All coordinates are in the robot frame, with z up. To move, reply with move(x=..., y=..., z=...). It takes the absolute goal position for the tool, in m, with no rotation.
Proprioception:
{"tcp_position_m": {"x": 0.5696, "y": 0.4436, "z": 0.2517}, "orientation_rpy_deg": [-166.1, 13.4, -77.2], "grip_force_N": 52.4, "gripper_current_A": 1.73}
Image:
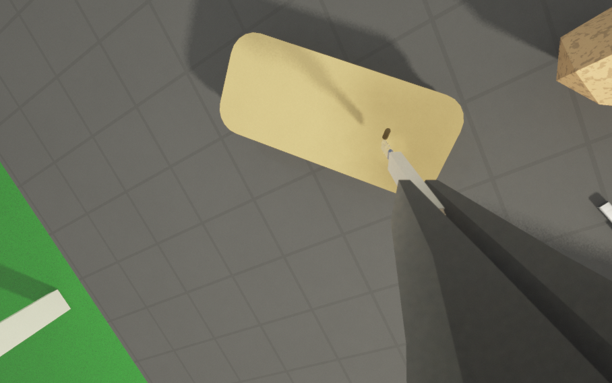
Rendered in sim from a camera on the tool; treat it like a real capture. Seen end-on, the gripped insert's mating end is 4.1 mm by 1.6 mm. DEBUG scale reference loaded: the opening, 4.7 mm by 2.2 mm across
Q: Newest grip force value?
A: 52.4 N
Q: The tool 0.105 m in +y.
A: move(x=0.5696, y=0.5486, z=0.2517)
